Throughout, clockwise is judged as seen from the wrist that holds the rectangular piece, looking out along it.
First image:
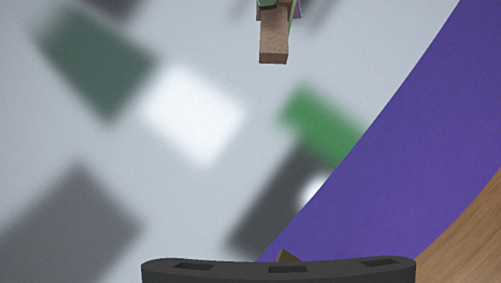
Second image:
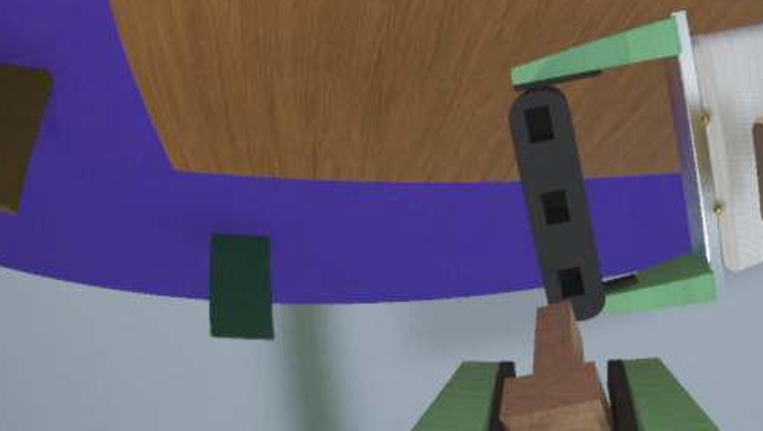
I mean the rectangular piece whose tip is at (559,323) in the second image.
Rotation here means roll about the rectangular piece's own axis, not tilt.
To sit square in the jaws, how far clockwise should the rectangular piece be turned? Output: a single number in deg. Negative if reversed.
+15
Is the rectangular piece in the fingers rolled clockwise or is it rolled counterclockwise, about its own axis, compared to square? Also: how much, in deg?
15° counterclockwise
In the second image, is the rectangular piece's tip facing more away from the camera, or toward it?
Away
